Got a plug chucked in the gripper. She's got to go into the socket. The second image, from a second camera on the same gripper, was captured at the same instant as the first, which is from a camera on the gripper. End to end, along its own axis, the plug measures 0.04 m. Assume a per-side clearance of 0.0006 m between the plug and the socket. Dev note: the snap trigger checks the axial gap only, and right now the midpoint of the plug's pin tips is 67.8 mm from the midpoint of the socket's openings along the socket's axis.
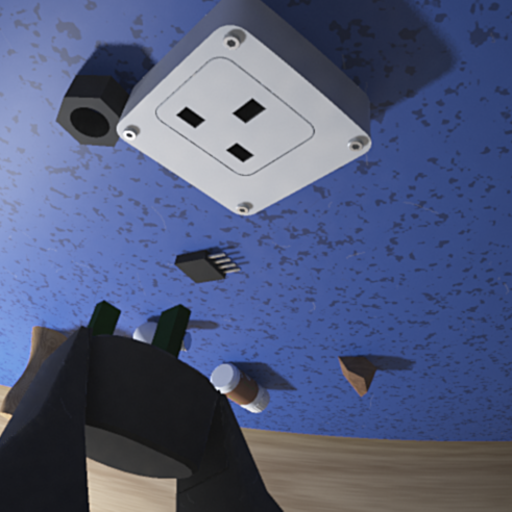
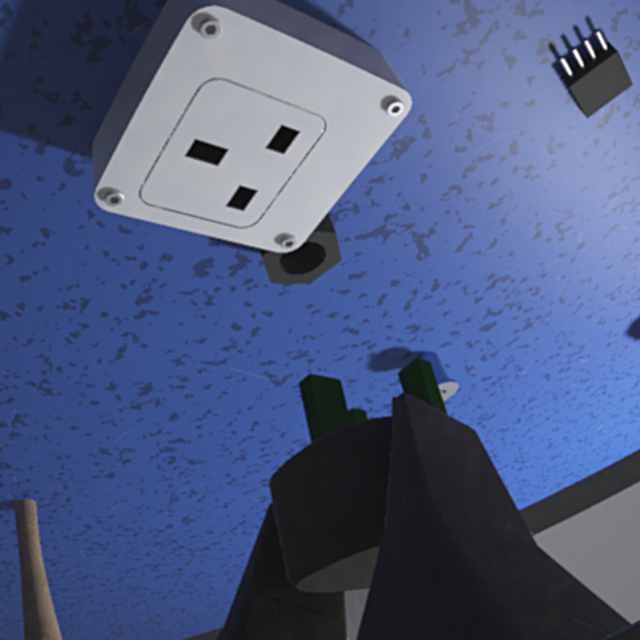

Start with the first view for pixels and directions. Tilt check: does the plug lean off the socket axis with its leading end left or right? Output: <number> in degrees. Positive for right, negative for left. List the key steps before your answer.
Leading end at (159, 317)
30 mm back along its center line: (127, 417)
If it were straight, that would be at (130, 420)
The difference has a component of 3.5 px left
At about 4.03 px/mm, that's 3.5 / 4.03 = 0.9 mm
Its back end leans asin(0.9 / 30) = 2° that way, so its leading end points right
Answer: 2
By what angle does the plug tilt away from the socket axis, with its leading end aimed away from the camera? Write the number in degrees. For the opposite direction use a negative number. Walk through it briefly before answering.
Leading end at (159, 317)
30 mm back along its center line: (127, 417)
If it were straight, that would be at (130, 420)
The difference has a component of 2.3 px towards the camera
At about 0.79 px/mm, that's 2.3 / 0.79 = 2.9 mm
Its back end leans asin(2.9 / 30) = 6° that way, so its leading end points away from the camera
Answer: 6
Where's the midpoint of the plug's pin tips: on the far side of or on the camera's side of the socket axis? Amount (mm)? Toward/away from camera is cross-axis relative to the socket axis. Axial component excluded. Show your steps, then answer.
The first view: leading end at (159, 317), socket at (233, 122)
The second view: leading end at (347, 384), socket at (231, 160)
Let g be the gap along the axis, d the offset away from the first view's camera, and s the offset to the right in the first view
s ≈ -7.0 mm
In the first view it looks 55.2 mm out along the axis: 0.7 g + 0.72 d + 0.02 s = 55.2
In the second view it looks 9.5 mm across the axis (right is positive): 0.98 d + 0.2 s = 9.5
Solving: g = 67.6 mm, d = 11.1 mm
Answer: 11.1 mm to the far side
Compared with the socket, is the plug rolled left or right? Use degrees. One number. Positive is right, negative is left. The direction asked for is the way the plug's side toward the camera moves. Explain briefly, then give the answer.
Across its leading end, its midline runs from (118, 290) to (197, 340)
Matched to the socket, that would run from (117, 291) to (198, 340)
So it's rolled about 2° right
Answer: 2
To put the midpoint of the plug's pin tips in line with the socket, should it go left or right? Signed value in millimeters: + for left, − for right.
-7.0
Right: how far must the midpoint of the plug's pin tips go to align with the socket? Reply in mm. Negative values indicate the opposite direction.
7.0
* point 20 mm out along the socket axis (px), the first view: (223, 167)
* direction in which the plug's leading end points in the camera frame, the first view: [0.28, -0.73, 0.63]
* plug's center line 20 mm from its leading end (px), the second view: (369, 470)
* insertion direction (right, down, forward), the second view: [-0.33, -0.73, 0.60]
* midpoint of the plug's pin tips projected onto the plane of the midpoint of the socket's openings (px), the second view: (271, 174)
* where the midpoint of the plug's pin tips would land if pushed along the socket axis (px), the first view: (208, 139)
